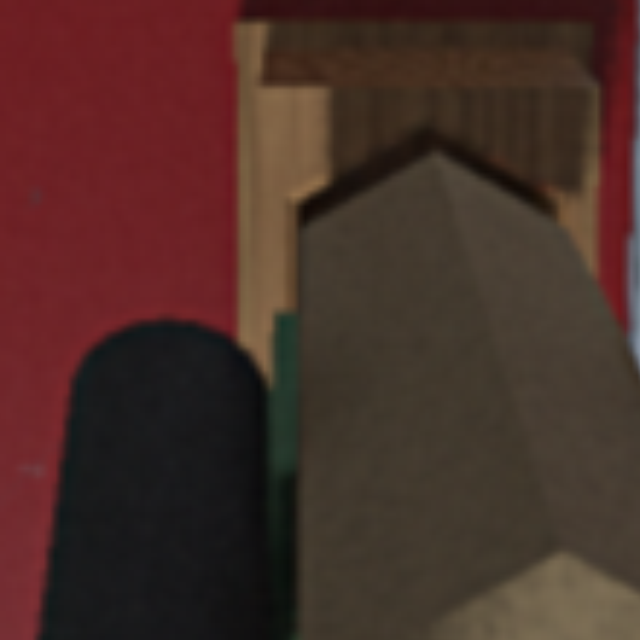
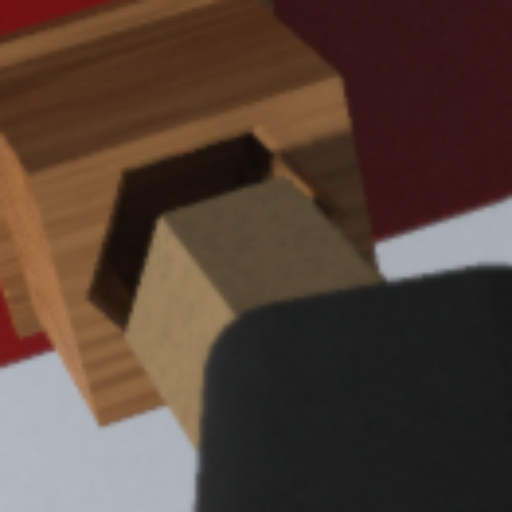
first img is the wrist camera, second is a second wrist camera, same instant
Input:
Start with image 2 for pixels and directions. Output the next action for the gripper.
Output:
It's lined up and straight, so slide it straight in.
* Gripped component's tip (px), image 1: (433, 305)
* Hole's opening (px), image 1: (427, 278)
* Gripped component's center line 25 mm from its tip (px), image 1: (453, 390)
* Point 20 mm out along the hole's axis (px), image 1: (441, 337)
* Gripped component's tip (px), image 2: (246, 296)
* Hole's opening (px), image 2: (217, 255)
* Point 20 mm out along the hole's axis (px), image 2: (293, 352)
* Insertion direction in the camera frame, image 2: [-0.31, -0.47, 0.83]
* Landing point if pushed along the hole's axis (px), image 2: (215, 256)
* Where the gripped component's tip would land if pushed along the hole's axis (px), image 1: (427, 281)
